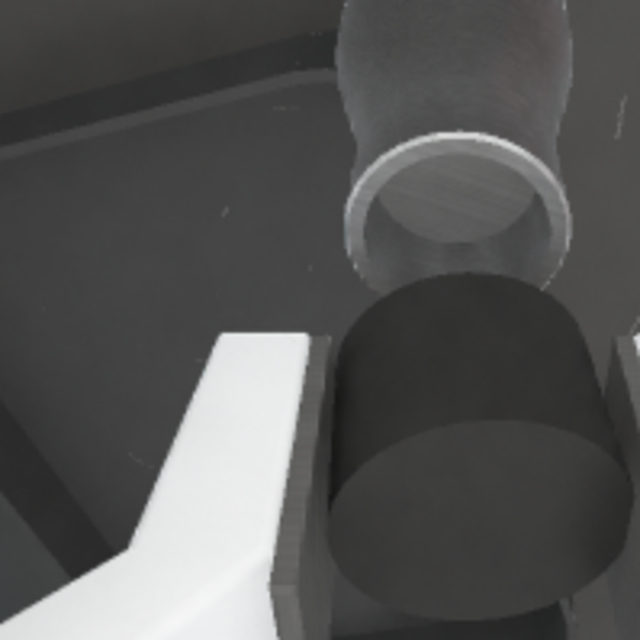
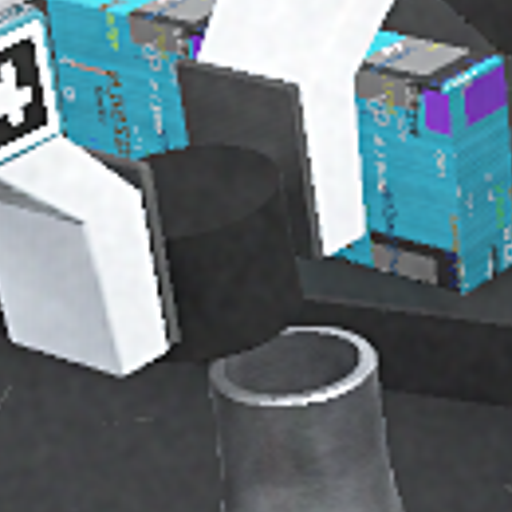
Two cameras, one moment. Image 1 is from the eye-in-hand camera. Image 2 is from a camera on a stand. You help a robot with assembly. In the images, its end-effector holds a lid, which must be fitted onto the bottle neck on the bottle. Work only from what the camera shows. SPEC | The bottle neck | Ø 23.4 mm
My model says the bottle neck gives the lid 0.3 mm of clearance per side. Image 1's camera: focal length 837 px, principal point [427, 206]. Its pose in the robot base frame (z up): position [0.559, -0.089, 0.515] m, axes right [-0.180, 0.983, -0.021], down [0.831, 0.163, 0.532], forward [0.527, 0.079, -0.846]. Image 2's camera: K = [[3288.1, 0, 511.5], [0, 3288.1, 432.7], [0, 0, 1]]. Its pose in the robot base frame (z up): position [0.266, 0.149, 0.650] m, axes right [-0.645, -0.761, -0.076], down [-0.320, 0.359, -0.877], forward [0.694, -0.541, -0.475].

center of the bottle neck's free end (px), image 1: [457, 236]
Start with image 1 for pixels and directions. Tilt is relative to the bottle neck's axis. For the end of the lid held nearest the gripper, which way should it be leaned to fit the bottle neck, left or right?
left
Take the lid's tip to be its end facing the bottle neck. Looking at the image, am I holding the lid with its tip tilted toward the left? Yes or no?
Yes
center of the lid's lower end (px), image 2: [208, 314]
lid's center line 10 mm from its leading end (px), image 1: [471, 444]
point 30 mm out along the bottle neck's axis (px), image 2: [268, 164]
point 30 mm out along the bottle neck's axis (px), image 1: [460, 470]
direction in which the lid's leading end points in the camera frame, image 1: [-0.06, -0.54, 0.84]
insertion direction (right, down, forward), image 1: [0.02, -0.53, 0.85]
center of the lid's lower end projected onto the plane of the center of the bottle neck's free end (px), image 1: [461, 347]
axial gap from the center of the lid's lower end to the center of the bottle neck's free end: 4.0 mm
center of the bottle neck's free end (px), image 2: [292, 362]
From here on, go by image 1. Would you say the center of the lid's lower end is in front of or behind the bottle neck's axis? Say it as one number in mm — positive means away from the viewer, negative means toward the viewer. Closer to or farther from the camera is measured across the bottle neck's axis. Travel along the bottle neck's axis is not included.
+15.0
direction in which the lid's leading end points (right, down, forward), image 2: [0.13, 0.84, 0.52]
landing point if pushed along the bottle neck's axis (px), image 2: [211, 339]
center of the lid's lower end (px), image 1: [461, 372]
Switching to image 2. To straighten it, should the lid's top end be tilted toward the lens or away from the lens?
Away from the lens, 3 degrees.
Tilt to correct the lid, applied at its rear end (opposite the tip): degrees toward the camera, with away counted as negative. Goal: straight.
-3°
